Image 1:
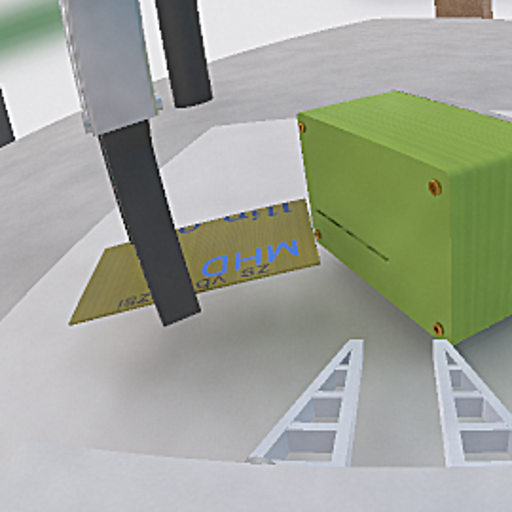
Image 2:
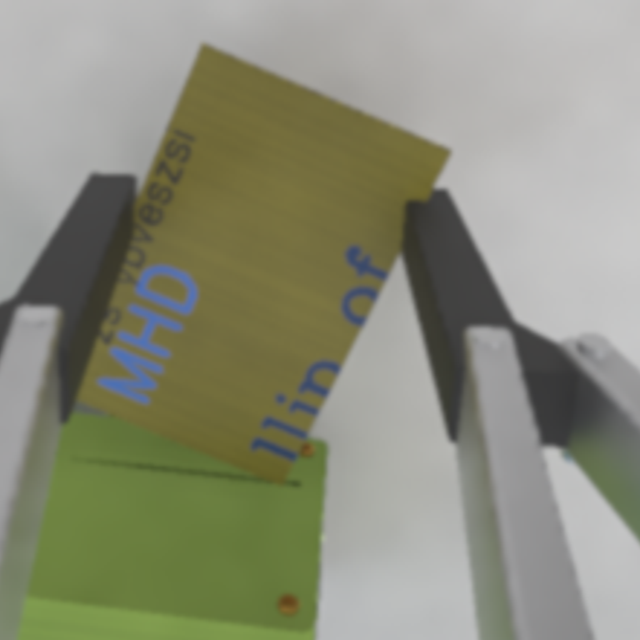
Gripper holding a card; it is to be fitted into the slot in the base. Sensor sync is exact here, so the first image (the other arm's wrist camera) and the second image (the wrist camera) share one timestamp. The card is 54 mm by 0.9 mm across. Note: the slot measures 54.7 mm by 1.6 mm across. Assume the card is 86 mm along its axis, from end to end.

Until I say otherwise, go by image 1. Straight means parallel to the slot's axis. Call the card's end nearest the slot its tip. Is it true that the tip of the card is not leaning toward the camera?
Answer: No
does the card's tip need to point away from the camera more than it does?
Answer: yes
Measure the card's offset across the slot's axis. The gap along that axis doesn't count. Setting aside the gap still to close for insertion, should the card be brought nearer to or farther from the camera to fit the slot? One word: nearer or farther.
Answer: farther
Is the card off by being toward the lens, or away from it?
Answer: Toward the lens, 6 mm.
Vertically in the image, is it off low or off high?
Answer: High
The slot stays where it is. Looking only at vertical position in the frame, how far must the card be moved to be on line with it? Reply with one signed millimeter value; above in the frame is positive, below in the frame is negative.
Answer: -6 mm
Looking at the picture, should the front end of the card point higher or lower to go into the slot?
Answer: higher
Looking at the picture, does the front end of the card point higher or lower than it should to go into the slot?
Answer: lower
